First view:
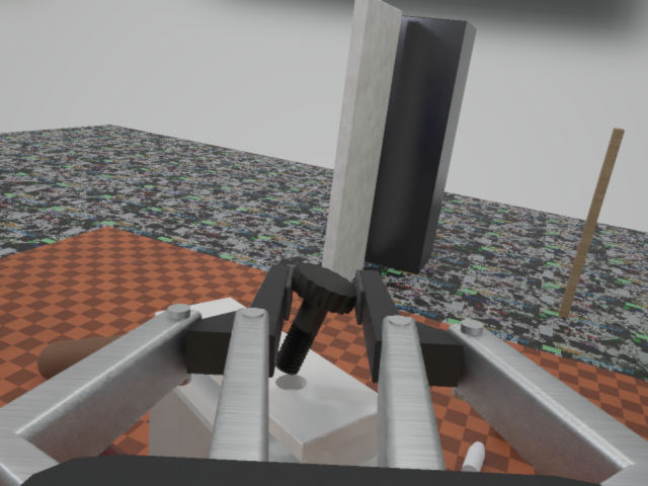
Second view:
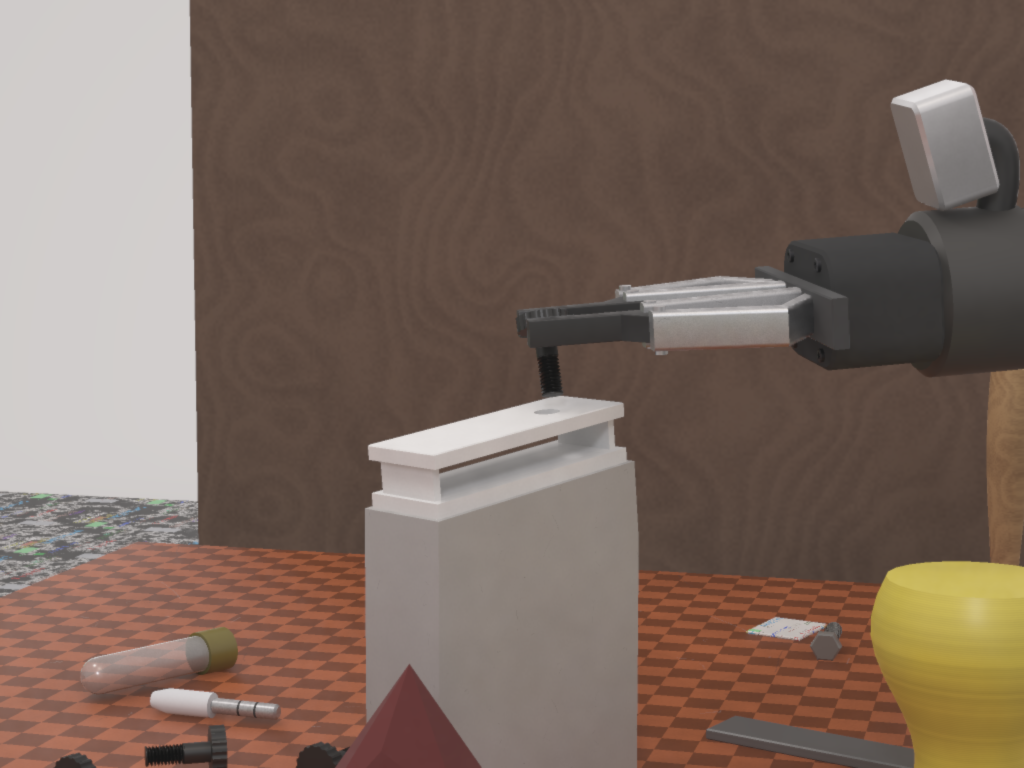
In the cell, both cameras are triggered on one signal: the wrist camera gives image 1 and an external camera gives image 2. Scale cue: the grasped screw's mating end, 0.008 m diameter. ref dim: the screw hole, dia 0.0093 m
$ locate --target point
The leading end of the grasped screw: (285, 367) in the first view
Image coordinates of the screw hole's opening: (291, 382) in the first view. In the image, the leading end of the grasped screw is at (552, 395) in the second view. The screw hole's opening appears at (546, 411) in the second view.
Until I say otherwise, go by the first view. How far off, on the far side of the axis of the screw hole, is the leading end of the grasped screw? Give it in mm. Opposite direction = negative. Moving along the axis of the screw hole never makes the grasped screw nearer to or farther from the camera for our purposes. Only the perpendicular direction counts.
-2.1
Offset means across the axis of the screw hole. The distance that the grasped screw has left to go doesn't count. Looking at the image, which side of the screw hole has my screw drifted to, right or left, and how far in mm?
Left, 1.8 mm
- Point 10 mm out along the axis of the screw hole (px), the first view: (292, 351)
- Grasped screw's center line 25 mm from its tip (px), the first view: (322, 292)
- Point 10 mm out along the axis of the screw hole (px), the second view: (545, 384)
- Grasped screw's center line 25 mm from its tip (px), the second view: (543, 326)
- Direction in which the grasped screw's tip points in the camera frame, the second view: [0.12, 0.97, -0.19]
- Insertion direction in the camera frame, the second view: [0.07, 0.98, 0.17]
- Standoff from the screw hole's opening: 6.0 mm
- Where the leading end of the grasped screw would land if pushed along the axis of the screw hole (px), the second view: (553, 412)
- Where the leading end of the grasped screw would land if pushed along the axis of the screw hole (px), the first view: (285, 385)
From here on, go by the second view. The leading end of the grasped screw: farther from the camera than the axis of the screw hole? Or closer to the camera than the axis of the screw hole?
Closer
